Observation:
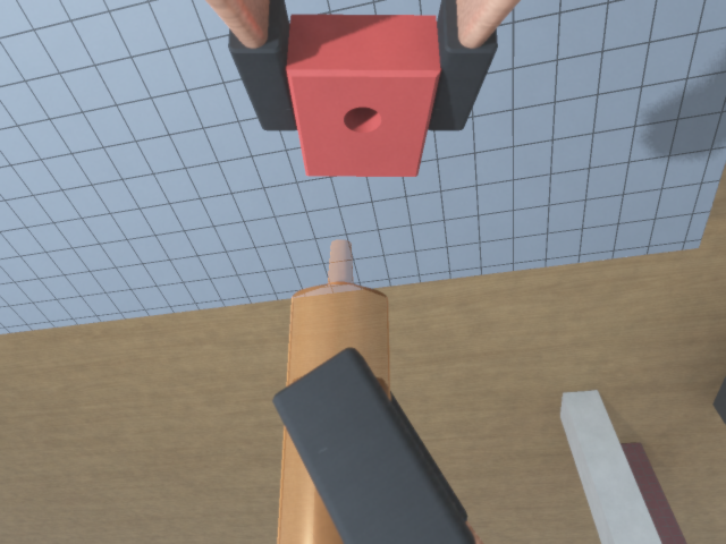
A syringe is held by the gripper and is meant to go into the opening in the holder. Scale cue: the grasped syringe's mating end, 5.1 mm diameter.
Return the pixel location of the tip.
[341, 243]

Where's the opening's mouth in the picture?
[362, 120]

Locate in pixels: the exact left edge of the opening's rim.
[343, 120]

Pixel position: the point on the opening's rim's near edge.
[363, 107]

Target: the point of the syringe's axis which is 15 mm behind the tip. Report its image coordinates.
[339, 315]

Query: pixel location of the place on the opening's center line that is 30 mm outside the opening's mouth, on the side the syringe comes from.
[362, 241]

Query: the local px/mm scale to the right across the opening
4.5

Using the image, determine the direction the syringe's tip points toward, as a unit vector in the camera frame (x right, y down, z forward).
[0.00, -0.93, 0.37]

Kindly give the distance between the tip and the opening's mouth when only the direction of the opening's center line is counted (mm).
30.0

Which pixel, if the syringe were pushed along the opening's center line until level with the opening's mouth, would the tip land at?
[343, 123]

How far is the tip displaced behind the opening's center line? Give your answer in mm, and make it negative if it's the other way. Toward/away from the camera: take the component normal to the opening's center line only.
1.3

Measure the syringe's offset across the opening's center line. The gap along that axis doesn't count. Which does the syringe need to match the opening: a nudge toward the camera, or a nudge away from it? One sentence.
It needs a nudge toward the camera.
